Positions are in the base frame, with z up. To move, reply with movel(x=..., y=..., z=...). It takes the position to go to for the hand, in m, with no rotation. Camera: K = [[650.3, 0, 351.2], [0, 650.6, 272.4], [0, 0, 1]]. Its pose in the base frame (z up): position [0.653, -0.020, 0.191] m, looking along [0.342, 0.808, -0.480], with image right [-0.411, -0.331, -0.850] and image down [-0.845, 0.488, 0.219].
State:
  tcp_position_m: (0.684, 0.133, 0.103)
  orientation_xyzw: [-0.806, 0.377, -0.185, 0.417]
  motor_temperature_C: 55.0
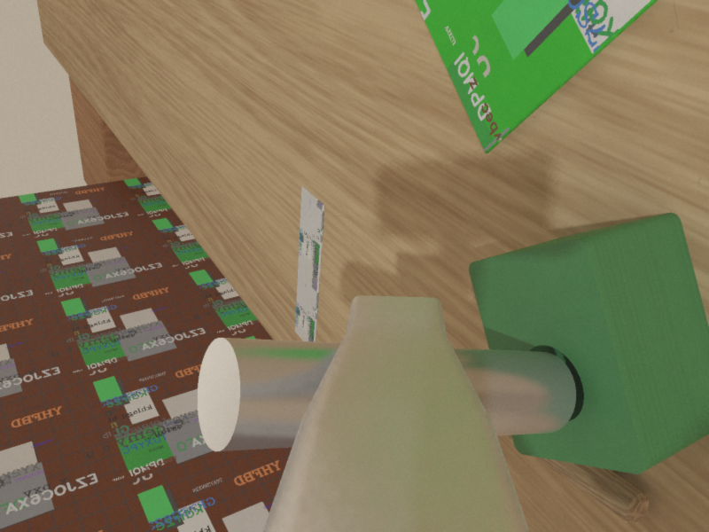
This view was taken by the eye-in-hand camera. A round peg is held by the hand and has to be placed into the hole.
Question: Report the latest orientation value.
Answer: [-0.806, 0.377, -0.185, 0.417]
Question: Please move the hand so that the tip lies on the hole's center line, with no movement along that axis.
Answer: movel(x=0.685, y=0.134, z=0.103)
